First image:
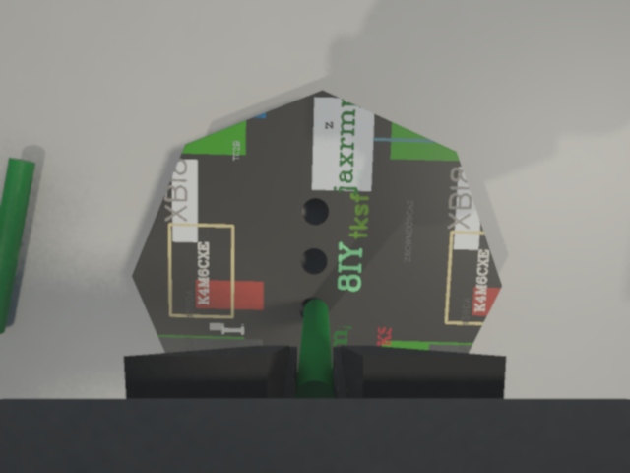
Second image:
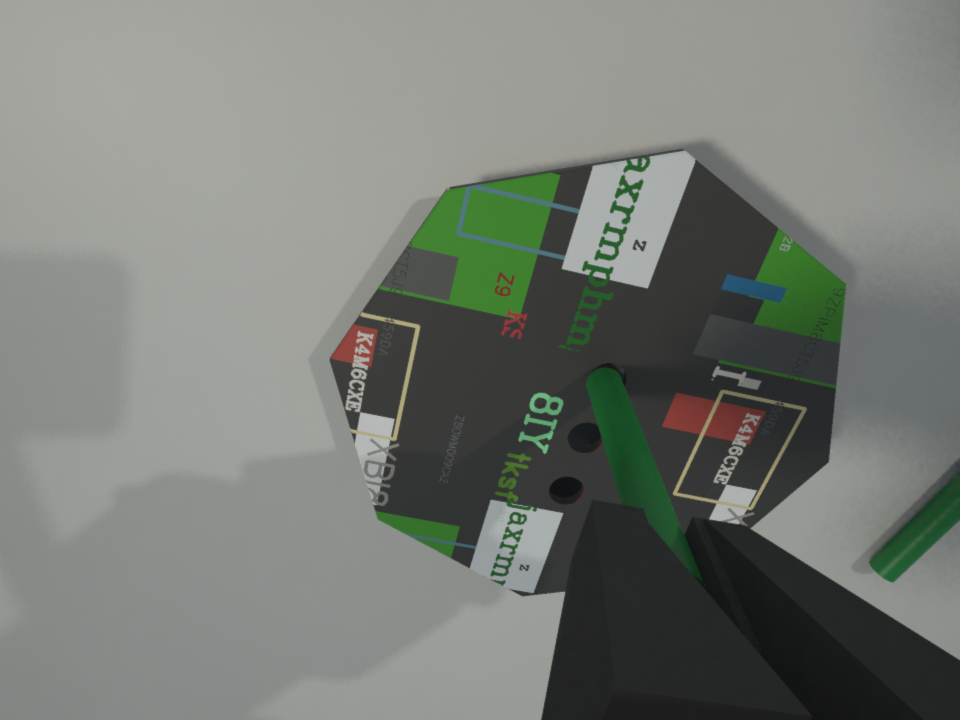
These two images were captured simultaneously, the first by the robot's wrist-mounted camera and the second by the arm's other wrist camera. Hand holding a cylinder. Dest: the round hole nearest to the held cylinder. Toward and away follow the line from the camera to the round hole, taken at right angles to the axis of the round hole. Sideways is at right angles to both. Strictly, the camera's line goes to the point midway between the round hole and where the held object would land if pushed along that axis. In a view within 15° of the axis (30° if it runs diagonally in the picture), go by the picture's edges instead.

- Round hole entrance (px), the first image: (312, 309)
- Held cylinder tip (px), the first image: (316, 310)
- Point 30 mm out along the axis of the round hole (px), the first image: (312, 342)
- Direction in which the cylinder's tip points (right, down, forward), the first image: [0.01, -0.12, 0.99]
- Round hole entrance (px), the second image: (607, 380)
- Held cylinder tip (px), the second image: (603, 383)
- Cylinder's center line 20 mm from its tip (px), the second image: (622, 435)
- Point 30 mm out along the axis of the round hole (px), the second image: (635, 462)
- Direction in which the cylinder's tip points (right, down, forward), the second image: [-0.01, -0.46, 0.89]
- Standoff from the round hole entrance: 1.6 mm
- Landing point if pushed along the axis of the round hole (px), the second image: (602, 379)
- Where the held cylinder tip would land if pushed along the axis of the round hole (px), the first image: (316, 309)
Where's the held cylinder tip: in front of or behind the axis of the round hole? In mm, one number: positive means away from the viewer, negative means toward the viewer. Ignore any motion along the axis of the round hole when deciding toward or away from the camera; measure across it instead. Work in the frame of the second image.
-0.5
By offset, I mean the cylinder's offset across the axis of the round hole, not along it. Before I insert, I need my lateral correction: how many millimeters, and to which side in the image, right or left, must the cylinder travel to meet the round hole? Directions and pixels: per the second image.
0.9 mm, right
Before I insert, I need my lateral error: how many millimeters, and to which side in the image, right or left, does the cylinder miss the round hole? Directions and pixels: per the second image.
0.9 mm, left
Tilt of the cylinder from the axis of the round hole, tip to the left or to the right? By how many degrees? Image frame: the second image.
0°
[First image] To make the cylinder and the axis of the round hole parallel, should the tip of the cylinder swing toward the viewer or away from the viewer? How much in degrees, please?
0°
